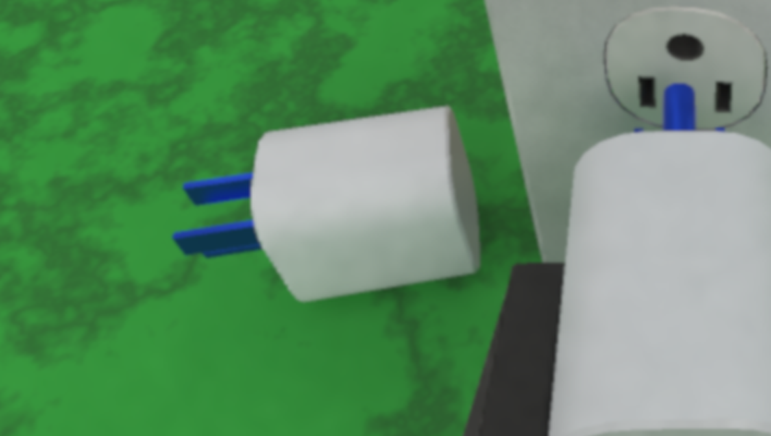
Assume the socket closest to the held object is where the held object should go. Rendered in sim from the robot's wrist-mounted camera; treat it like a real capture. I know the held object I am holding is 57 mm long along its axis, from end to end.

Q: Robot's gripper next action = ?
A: Swing the held object's tail end 6° to the left, pivoting on its tip. Then guide it straight in.
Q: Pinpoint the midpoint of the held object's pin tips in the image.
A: [679, 117]
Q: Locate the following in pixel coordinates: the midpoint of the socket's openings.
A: [685, 73]
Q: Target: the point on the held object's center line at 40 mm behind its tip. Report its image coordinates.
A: [681, 355]
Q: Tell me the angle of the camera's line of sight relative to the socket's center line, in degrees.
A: 46°
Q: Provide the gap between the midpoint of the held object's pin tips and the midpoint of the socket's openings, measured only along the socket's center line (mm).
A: 10 mm
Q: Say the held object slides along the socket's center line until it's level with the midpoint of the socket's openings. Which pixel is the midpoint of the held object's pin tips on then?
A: [685, 73]
